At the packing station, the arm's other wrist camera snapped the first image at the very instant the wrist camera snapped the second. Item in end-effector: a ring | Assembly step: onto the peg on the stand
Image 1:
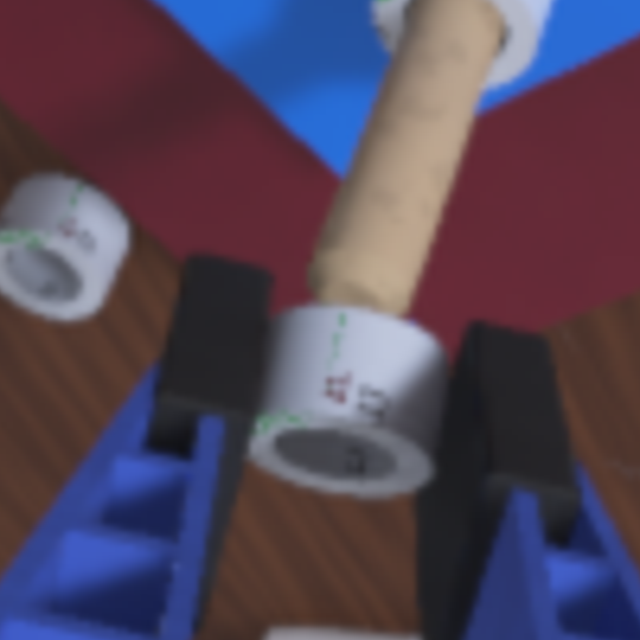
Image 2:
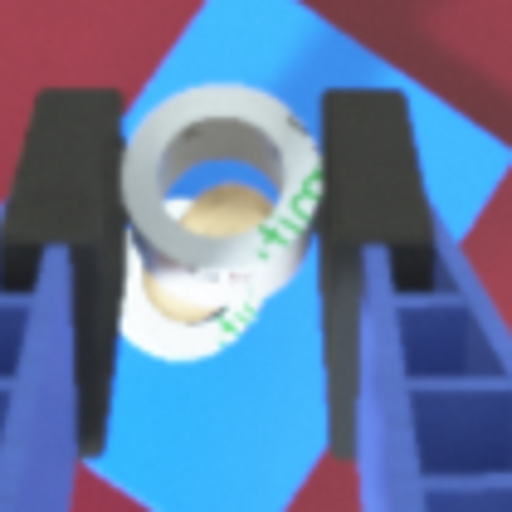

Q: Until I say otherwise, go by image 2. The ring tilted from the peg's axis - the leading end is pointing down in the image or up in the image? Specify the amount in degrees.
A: 12° down
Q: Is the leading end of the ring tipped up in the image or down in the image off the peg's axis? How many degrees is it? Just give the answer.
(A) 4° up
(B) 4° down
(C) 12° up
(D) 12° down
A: D
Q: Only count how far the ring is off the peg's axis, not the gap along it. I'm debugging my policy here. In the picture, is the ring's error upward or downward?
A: Upward
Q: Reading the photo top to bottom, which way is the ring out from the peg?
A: Toward the top
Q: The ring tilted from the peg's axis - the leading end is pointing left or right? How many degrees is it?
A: 8° right
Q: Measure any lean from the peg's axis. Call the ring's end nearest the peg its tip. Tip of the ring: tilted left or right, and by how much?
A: Right by 8°
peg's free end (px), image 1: [352, 303]
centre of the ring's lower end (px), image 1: [355, 349]
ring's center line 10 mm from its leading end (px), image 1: [334, 452]
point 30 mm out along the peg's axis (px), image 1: [252, 573]
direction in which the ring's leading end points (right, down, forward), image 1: [0.17, -0.87, 0.46]
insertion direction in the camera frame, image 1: [0.26, -0.72, 0.64]
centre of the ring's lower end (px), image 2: [222, 216]
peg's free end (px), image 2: [235, 231]
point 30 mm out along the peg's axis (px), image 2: [284, 182]
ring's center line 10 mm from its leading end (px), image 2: [221, 176]
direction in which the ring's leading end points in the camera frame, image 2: [0.00, 0.41, 0.91]
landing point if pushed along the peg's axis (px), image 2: [217, 222]
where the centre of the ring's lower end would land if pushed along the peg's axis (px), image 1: [367, 315]
